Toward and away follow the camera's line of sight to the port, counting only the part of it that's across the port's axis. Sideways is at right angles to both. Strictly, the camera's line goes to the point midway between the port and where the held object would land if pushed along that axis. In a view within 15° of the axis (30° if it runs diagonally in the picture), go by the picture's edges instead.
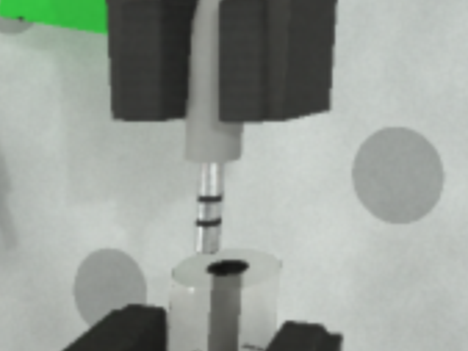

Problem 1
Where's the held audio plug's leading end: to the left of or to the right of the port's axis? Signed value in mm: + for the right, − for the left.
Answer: -3.0
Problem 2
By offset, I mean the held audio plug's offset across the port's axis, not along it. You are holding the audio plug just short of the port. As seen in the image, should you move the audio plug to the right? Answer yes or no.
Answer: Yes
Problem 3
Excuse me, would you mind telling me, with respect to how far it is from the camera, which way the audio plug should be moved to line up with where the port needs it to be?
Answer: Nearer the camera
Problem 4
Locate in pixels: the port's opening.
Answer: [228, 267]
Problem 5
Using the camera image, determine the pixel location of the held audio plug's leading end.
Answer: [206, 251]
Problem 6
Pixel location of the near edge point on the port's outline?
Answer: [227, 273]
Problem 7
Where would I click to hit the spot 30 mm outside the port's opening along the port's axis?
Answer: [241, 62]
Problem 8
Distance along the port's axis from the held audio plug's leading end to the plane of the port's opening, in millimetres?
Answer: 1.7 mm
